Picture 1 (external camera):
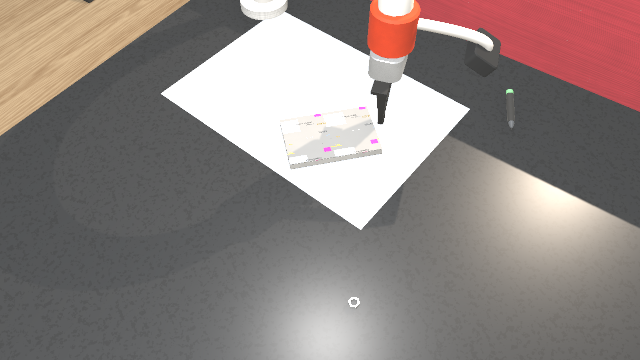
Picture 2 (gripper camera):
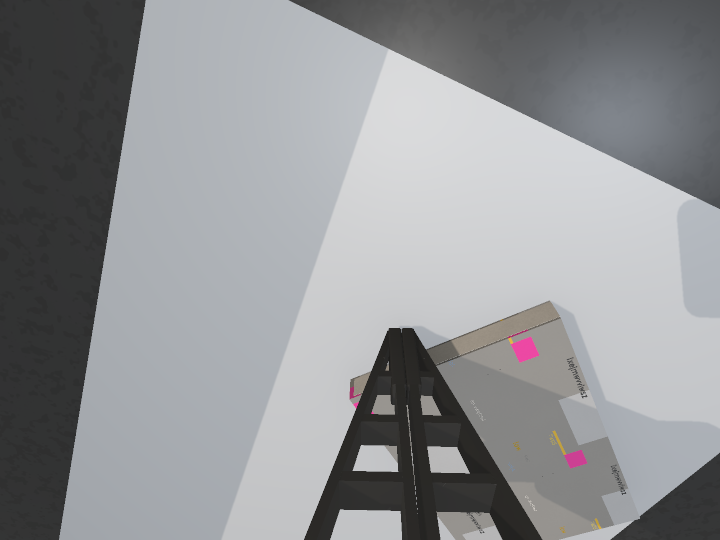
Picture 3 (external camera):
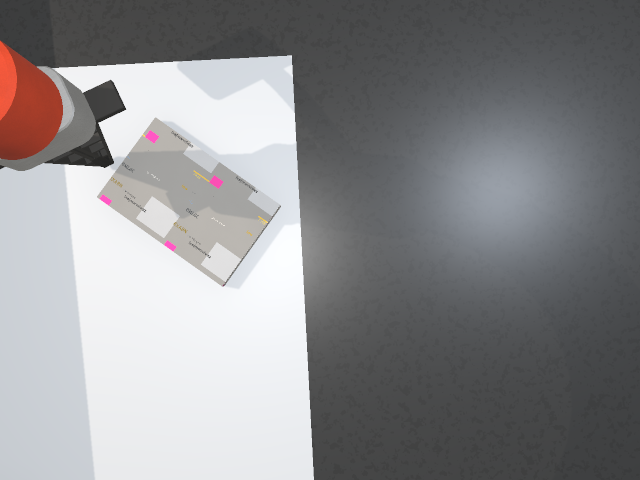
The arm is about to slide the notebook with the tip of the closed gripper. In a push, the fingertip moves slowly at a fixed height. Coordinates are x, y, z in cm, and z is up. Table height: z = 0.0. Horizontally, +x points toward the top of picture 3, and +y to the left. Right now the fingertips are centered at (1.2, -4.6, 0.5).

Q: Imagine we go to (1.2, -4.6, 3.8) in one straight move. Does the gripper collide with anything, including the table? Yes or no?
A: No
